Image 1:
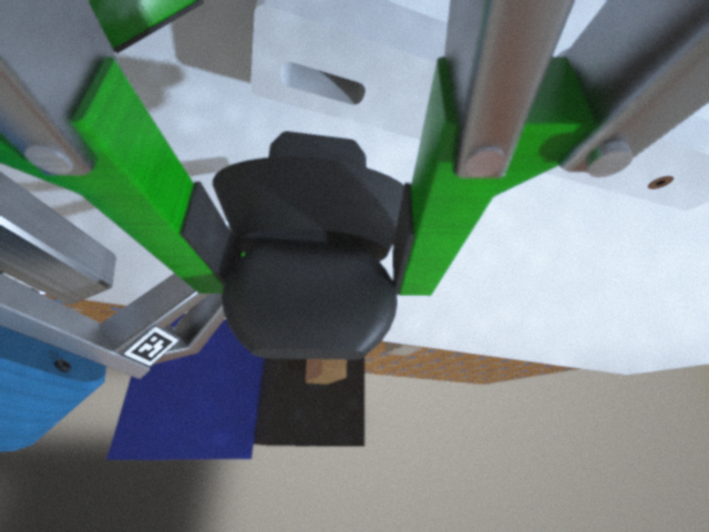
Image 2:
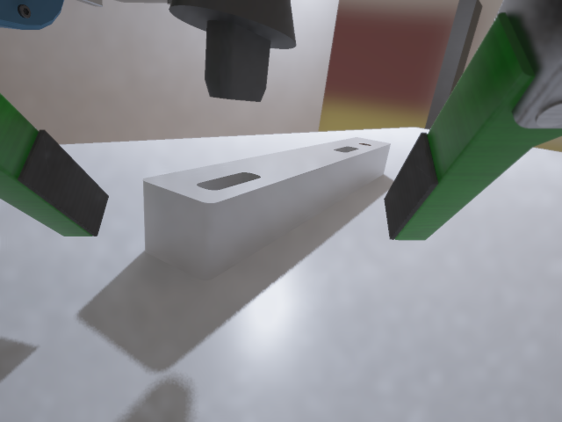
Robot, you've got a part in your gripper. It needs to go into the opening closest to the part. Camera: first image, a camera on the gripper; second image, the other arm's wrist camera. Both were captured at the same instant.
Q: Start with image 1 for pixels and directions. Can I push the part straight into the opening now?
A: Not yet. Turn the part 8° clockwise, as seen from its rear end. Then slide it straight in.

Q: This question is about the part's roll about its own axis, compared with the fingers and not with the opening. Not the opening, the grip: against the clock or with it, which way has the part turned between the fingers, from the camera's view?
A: with

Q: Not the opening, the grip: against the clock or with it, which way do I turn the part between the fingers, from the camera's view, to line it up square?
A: against
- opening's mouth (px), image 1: (323,84)
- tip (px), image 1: (319,144)
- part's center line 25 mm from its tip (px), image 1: (316,208)
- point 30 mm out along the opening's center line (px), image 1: (318,147)
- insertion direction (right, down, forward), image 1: [0.01, -0.89, 0.45]
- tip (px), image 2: (237,99)
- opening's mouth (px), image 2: (231,180)
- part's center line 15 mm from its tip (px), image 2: (240,51)
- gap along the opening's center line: 28.5 mm
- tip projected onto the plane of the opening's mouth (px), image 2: (231,180)
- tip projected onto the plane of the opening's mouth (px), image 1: (323,84)
